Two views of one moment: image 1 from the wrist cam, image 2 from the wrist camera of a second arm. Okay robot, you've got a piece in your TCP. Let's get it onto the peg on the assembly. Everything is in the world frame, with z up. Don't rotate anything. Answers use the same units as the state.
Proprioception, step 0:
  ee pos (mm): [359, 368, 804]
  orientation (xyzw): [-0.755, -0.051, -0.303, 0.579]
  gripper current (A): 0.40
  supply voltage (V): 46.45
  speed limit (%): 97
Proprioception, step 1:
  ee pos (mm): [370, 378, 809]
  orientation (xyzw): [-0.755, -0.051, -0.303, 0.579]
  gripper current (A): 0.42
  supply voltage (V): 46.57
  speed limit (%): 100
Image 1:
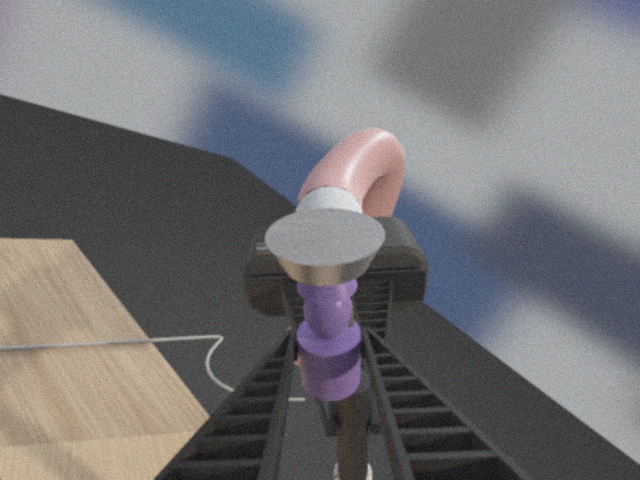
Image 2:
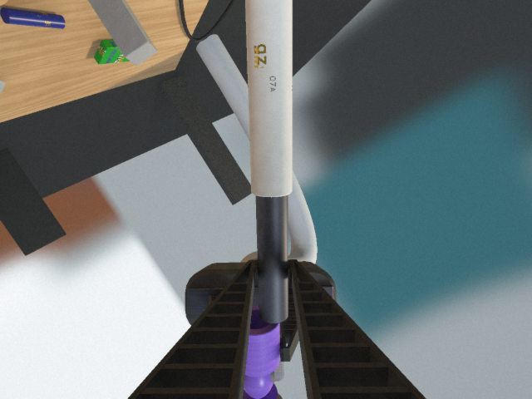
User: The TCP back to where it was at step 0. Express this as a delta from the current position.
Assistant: [-11, -10, -5]
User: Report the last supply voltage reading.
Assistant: 46.57 V
